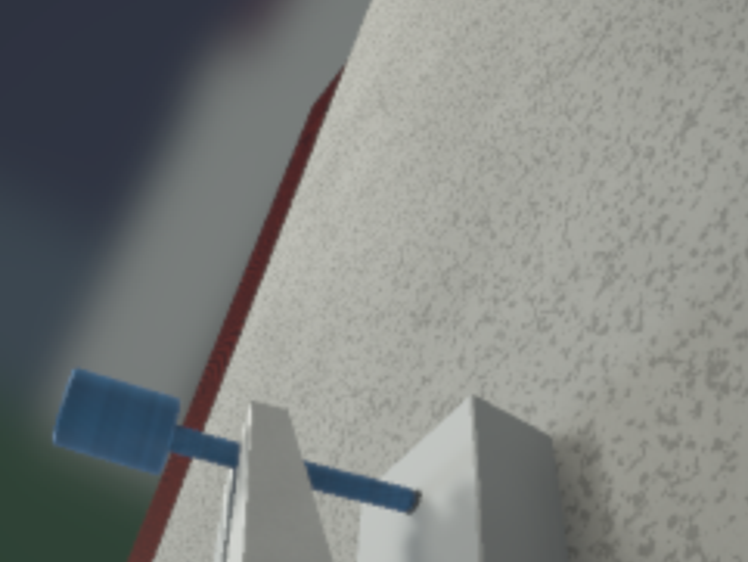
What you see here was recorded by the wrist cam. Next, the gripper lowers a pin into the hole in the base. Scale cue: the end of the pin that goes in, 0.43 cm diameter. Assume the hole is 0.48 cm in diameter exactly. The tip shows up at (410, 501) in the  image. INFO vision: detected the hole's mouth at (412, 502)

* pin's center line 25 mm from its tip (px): (265, 463)
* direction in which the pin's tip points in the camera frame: [0.95, 0.29, 0.12]
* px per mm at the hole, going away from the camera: 2.8
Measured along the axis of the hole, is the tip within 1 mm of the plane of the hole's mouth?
yes
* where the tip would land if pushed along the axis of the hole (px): (412, 502)
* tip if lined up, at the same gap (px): (410, 501)
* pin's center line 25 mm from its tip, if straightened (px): (278, 440)
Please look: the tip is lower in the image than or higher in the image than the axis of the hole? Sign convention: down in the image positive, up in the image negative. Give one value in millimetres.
0.0
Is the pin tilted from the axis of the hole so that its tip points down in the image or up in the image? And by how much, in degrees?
10 degrees up
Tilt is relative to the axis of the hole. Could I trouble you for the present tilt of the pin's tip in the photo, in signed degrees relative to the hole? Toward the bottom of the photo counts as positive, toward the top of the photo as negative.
-10°
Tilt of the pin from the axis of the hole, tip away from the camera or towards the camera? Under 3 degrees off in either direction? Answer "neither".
towards
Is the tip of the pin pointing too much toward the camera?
Yes
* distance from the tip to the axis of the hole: 0.0 mm
